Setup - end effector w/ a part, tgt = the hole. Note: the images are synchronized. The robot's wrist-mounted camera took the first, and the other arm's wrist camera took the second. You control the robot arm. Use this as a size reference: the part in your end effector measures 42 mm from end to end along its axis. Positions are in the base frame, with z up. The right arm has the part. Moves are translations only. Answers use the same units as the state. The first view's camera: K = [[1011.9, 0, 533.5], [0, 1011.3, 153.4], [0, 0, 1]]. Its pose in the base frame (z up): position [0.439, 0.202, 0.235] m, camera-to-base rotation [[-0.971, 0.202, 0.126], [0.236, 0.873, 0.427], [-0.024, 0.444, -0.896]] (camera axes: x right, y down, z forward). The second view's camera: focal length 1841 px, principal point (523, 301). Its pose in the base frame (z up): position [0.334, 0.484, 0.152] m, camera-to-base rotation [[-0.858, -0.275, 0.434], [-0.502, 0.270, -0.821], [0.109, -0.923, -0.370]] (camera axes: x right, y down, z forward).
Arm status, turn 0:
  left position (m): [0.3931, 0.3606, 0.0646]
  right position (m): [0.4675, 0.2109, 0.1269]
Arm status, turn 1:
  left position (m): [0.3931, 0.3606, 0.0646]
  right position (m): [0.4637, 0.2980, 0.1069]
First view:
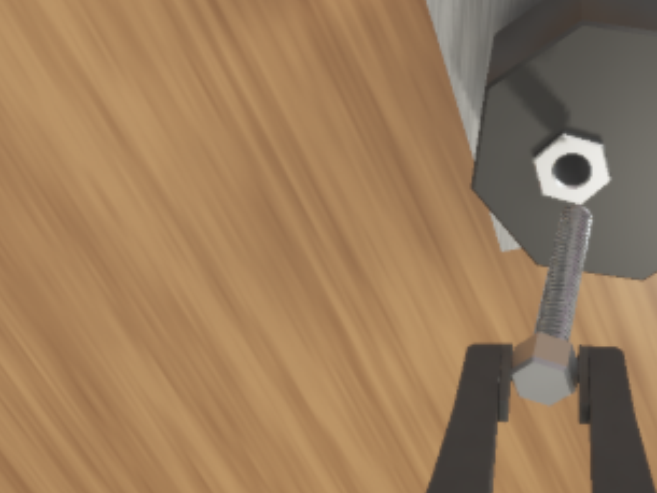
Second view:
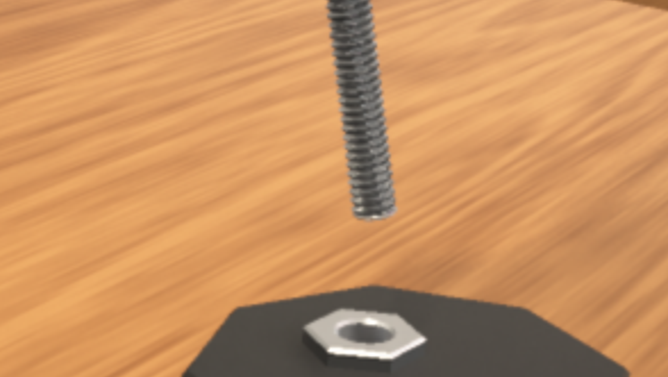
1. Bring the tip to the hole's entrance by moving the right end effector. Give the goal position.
[0.4642, 0.2972, 0.0900]
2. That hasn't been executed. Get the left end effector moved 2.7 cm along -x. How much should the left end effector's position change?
[-0.0270, 0.0000, 0.0000]
